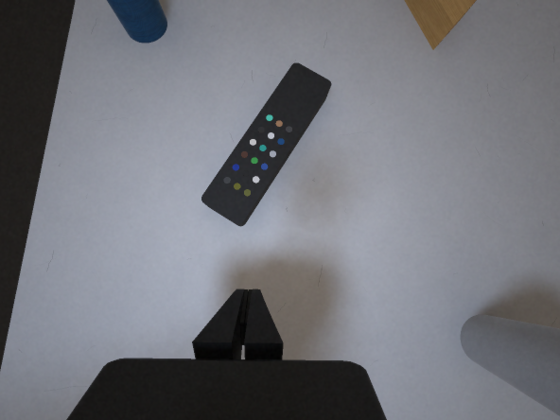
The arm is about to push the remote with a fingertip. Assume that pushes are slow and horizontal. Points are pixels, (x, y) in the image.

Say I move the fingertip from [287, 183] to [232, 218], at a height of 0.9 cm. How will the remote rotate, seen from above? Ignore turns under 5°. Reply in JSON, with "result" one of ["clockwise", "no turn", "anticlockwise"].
{"result": "clockwise"}
